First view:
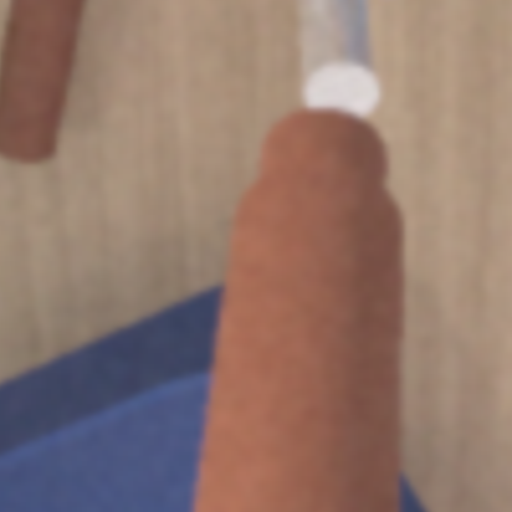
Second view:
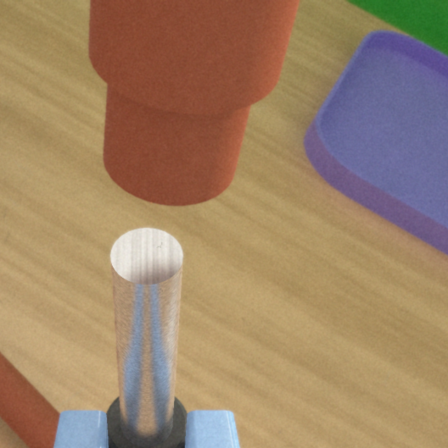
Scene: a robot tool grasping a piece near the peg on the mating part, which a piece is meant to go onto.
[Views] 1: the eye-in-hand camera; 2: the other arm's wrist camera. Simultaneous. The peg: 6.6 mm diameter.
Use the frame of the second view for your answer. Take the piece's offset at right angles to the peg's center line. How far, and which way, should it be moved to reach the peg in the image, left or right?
1.8 mm left
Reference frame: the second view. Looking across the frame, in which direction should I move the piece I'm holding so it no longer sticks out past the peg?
To the left.
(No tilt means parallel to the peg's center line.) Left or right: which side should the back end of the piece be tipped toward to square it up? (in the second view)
Left
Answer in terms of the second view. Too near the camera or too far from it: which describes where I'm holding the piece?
Too far from it.
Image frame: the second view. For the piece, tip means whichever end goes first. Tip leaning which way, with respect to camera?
Toward the camera.
